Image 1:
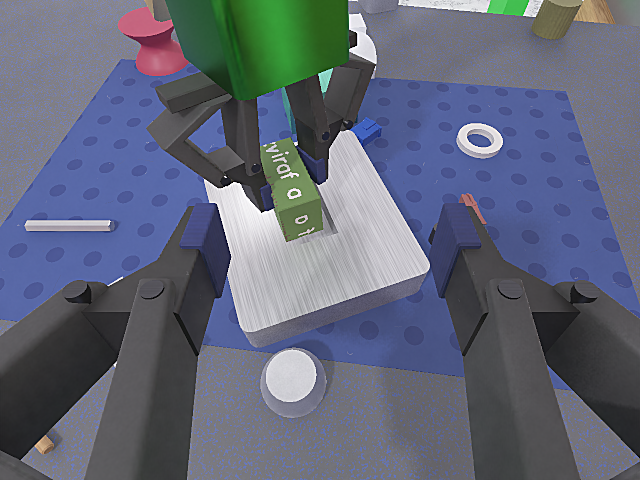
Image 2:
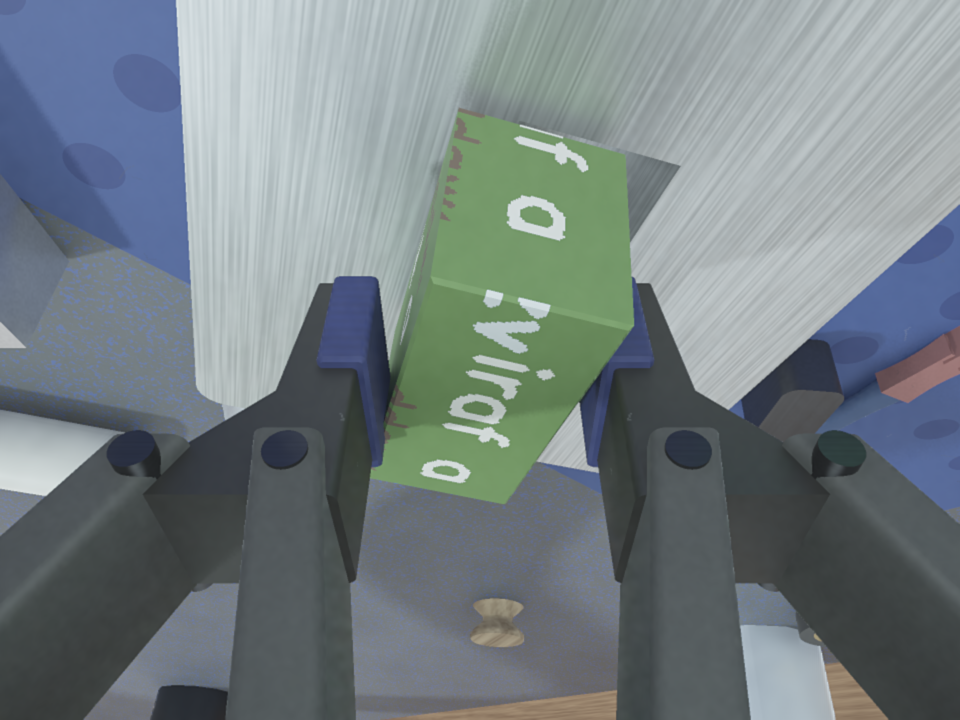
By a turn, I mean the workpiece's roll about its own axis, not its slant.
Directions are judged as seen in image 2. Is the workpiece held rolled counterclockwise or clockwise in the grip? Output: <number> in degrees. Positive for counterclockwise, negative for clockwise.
-15
